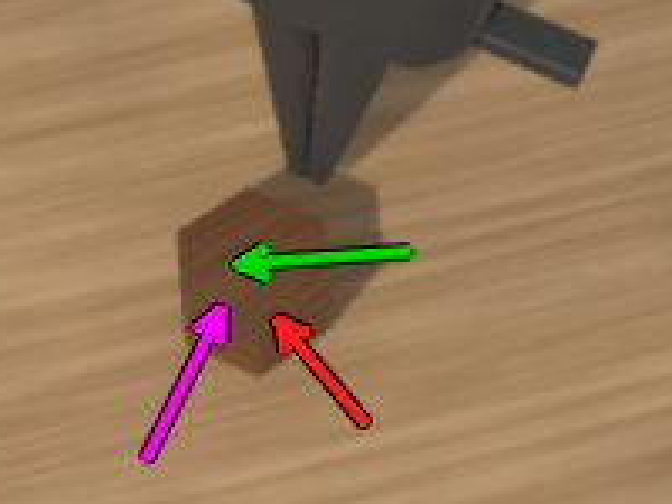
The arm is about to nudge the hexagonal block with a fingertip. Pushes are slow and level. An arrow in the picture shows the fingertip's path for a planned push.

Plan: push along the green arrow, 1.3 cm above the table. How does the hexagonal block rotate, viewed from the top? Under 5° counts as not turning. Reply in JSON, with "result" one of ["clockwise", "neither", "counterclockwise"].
{"result": "counterclockwise"}

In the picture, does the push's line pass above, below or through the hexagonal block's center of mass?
Above it

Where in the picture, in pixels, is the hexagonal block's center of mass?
[253, 284]

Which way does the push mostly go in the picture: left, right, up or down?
left

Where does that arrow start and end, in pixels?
From [407, 251] to [238, 264]
